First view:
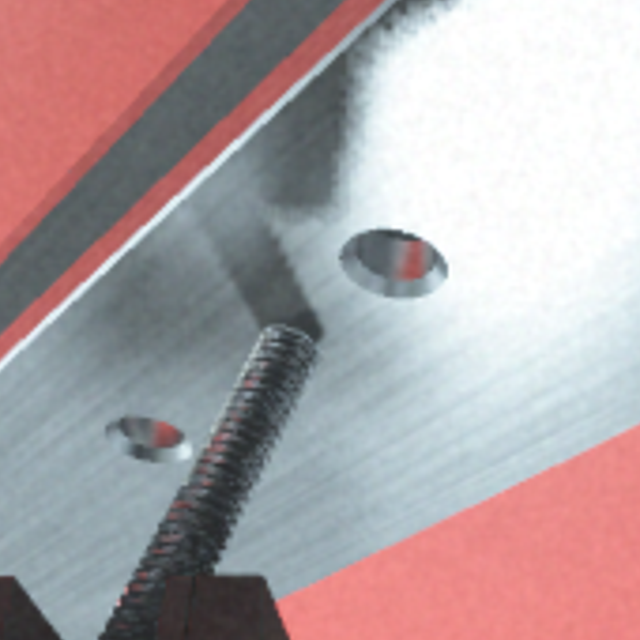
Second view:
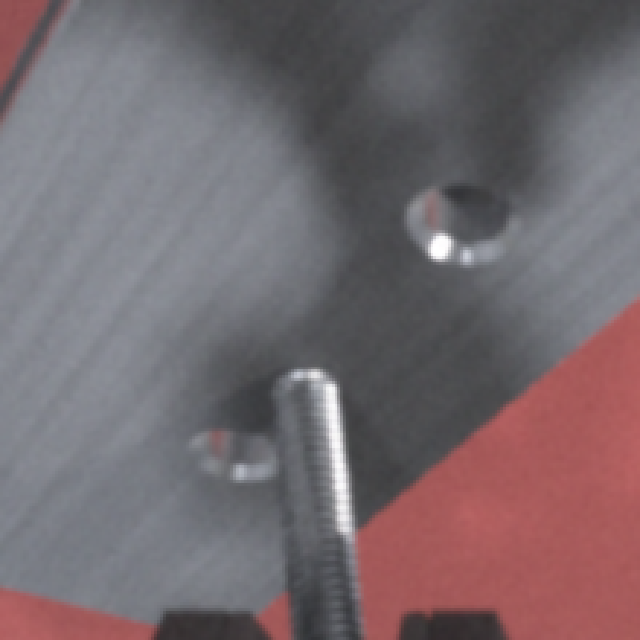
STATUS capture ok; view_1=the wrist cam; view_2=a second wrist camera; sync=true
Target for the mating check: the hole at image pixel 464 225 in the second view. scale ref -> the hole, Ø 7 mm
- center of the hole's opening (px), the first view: (148, 440)
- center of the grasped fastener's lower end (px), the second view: (305, 390)
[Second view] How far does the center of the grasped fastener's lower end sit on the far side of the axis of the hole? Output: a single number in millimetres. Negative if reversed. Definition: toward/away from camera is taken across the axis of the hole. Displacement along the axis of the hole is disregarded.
25.2
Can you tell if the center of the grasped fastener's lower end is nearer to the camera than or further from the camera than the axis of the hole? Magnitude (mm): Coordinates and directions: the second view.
25.2 mm further
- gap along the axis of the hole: 0.7 mm
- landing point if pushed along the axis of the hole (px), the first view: (294, 337)
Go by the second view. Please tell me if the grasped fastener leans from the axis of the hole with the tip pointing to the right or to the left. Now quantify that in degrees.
12° left
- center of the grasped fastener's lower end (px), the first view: (293, 344)
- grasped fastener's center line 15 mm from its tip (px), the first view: (222, 479)
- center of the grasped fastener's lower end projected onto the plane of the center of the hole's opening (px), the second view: (306, 383)
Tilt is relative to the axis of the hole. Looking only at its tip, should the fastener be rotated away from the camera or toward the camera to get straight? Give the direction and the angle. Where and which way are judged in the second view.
Toward the camera, 5°
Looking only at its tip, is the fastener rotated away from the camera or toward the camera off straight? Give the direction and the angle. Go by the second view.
Away from the camera, 5°
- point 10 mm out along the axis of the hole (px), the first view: (123, 524)
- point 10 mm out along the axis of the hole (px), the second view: (454, 318)
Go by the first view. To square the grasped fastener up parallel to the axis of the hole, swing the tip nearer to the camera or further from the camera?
further
